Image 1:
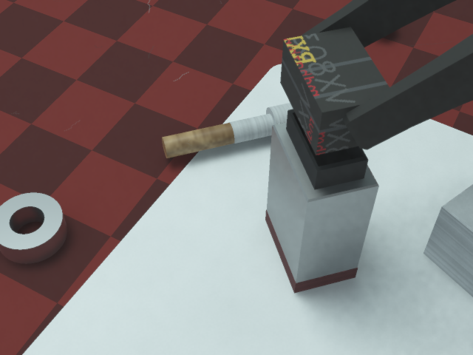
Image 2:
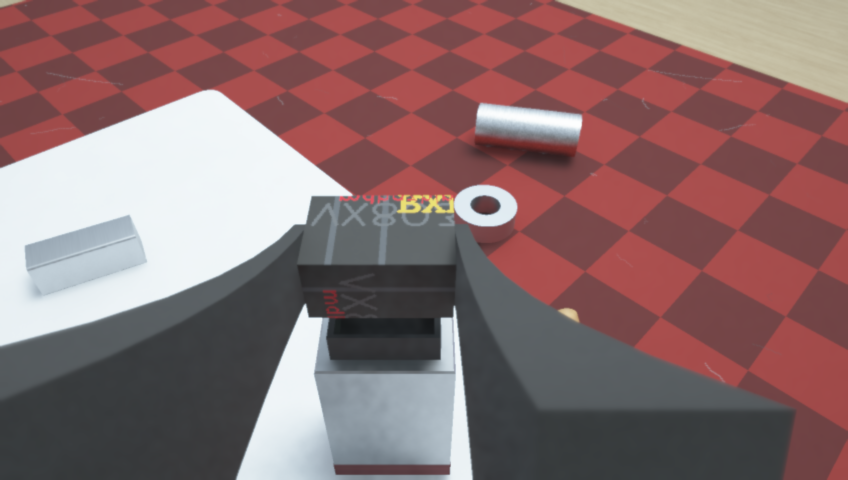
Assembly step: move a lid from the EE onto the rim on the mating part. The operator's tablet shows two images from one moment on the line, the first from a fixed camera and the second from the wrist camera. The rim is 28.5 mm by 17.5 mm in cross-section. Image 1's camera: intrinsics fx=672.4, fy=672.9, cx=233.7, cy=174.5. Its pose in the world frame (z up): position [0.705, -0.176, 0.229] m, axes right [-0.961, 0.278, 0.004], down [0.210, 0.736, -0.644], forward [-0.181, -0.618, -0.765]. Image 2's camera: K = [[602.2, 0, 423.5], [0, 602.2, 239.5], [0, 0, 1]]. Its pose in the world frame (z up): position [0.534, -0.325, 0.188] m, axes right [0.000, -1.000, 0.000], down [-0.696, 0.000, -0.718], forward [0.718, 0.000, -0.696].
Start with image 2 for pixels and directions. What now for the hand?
It's lined up and straight, so push it straight on.
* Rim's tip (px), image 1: [326, 134]
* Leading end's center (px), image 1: [330, 111]
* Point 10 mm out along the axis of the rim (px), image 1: [330, 112]
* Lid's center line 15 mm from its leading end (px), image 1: [336, 75]
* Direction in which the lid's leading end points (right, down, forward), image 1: [0.00, 0.64, 0.77]
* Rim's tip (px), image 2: [385, 310]
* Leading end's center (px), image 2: [383, 282]
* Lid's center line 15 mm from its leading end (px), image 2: [380, 238]
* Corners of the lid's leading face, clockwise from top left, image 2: [320, 249], [450, 249], [453, 318], [308, 318]
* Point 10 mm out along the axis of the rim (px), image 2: [383, 284]
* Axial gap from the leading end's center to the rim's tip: 10.7 mm
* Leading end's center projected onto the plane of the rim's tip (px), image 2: [385, 310]
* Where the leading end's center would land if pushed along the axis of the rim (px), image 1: [326, 134]
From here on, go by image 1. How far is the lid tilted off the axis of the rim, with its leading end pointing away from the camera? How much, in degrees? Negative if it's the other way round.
0.0
